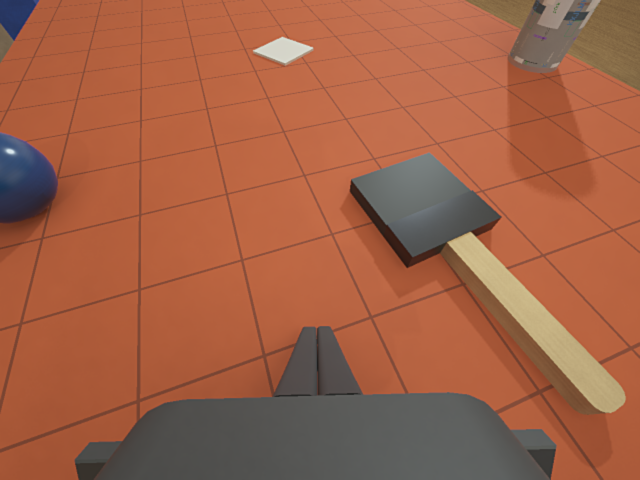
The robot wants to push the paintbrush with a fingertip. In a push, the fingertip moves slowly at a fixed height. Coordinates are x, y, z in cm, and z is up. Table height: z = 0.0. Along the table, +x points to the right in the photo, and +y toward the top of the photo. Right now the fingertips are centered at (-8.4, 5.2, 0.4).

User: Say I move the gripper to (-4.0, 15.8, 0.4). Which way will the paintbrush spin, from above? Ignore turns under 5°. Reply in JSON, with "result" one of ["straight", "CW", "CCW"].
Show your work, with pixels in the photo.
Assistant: The push goes from (316, 333) to (378, 184).
In the photo, it goes mostly up.
The center of mass is at (446, 232).
The push's line passes left of the center of mass.
Pushing up, left of the center of mass, turns it clockwise.
Answer: {"result": "CW"}

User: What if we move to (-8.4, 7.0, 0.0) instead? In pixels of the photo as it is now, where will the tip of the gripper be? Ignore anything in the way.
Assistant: (317, 302)

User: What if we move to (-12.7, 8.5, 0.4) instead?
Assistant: (242, 274)

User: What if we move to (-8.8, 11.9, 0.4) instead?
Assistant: (311, 227)

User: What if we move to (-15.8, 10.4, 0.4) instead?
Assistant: (196, 246)

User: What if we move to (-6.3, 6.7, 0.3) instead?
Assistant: (355, 304)
